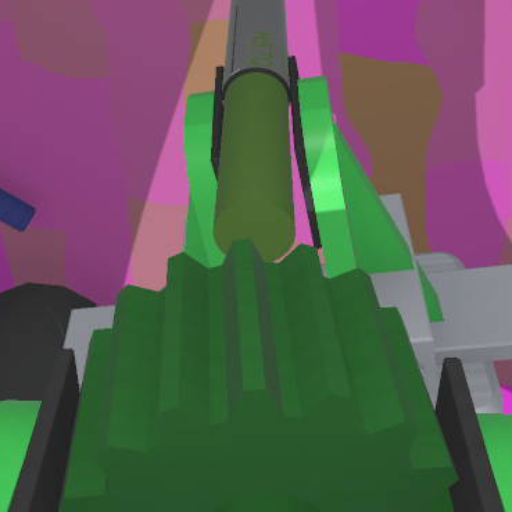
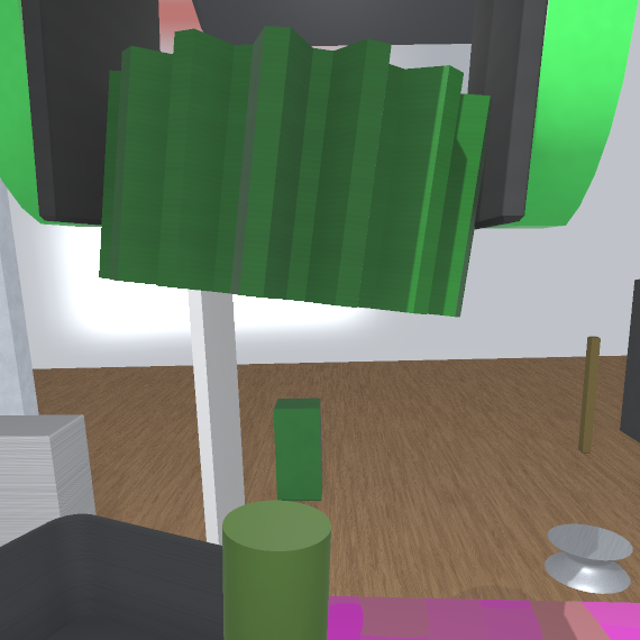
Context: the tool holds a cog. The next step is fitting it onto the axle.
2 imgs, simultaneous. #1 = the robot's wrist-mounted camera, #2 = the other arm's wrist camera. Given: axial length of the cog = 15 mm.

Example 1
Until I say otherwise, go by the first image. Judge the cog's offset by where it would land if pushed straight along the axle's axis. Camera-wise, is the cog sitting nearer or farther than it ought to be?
nearer
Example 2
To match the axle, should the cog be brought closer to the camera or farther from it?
Farther
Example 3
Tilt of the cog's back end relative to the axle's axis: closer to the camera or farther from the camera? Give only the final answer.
closer
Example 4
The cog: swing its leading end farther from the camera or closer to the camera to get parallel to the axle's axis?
closer
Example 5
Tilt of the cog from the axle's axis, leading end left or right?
left
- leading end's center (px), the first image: [249, 372]
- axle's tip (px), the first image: [254, 233]
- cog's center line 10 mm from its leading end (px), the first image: [257, 473]
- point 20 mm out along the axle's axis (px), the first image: [251, 380]
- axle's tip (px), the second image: [276, 523]
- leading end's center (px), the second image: [280, 296]
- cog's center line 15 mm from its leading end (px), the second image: [299, 117]
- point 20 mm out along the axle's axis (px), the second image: [279, 308]
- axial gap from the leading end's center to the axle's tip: 20.9 mm
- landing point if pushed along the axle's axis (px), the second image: [278, 512]
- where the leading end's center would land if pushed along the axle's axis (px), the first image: [252, 219]
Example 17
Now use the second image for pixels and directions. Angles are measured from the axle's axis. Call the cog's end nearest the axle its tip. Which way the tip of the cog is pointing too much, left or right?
It points too much to the left.
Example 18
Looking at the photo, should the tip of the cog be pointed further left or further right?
It should be pointed further right.
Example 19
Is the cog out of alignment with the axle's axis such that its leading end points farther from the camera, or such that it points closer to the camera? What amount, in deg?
closer, 3.9°
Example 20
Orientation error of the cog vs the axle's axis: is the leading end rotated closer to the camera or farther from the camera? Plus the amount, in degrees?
closer, 3.9°
